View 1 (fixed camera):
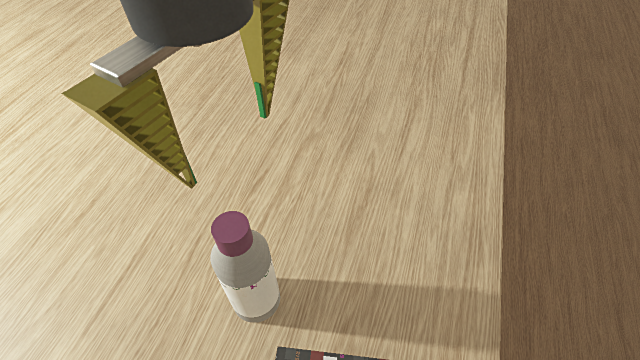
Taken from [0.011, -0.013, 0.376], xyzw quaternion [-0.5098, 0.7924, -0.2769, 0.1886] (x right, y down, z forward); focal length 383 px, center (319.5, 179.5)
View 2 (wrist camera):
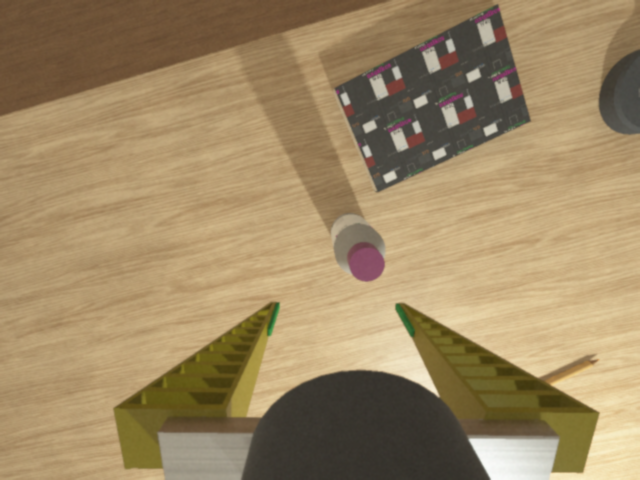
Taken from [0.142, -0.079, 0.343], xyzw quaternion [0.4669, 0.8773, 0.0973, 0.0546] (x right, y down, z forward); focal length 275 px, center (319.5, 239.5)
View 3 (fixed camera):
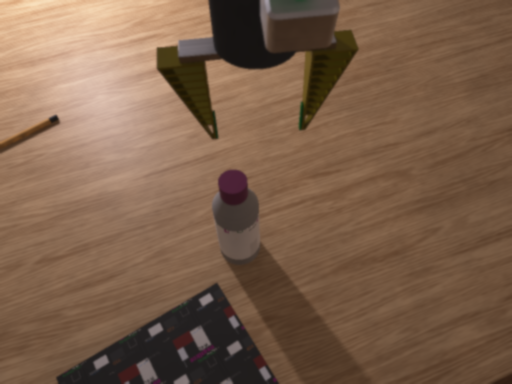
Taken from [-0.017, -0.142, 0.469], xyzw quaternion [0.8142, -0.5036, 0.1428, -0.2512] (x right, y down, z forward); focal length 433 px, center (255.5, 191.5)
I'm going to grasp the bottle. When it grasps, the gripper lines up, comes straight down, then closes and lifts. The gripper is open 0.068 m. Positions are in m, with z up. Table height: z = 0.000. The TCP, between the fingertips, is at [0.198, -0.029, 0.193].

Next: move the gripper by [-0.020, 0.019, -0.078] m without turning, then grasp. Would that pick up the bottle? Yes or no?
Yes

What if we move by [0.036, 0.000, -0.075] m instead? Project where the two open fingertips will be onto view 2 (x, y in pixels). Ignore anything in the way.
[270, 297] and [347, 298]

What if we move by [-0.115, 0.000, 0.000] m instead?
[399, 133] and [531, 134]

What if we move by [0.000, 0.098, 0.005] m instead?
[413, 391] and [524, 392]

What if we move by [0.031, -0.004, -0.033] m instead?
[258, 314] and [352, 315]

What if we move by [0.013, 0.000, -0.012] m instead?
[271, 312] and [377, 313]

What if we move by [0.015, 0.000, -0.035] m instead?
[275, 299] and [369, 300]

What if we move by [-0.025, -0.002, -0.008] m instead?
[300, 265] and [413, 266]

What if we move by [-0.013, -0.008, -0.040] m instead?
[287, 259] and [382, 260]
